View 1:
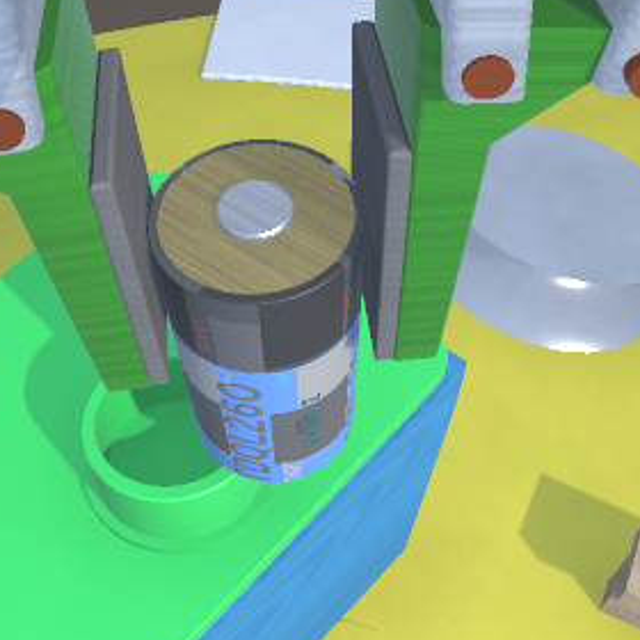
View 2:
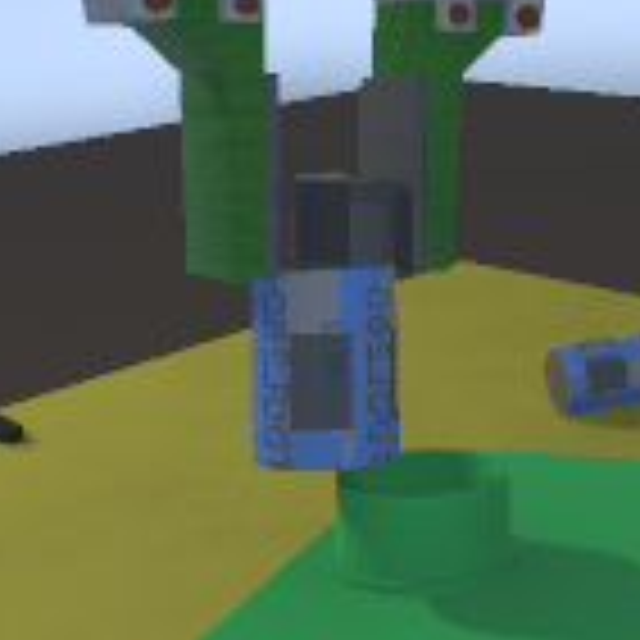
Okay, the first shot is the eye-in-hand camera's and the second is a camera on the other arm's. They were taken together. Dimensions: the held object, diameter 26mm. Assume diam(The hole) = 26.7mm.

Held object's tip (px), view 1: (275, 411)
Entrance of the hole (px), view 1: (170, 418)
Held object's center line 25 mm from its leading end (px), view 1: (266, 328)
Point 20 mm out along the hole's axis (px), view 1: (155, 347)
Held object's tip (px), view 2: (326, 459)
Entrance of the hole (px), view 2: (423, 471)
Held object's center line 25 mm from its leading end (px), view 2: (324, 318)
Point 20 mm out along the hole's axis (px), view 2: (422, 364)
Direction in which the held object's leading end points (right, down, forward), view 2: [0.03, 1.00, -0.06]
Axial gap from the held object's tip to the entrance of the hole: 5 mm
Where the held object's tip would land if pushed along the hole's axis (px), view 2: (327, 483)
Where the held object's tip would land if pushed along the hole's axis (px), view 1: (275, 425)
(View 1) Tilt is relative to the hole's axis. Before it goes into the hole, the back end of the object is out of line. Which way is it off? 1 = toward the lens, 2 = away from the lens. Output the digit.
1
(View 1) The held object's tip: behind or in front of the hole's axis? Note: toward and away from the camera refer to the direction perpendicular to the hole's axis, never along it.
In front
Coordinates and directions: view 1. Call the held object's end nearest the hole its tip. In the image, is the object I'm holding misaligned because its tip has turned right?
Yes
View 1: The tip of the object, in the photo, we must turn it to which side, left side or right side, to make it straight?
left
